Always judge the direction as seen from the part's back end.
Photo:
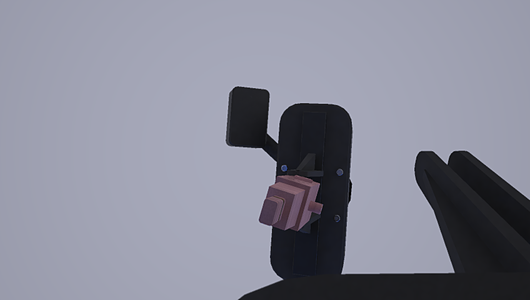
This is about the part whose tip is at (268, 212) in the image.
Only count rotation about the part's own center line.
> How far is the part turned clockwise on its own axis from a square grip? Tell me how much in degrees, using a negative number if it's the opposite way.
-13
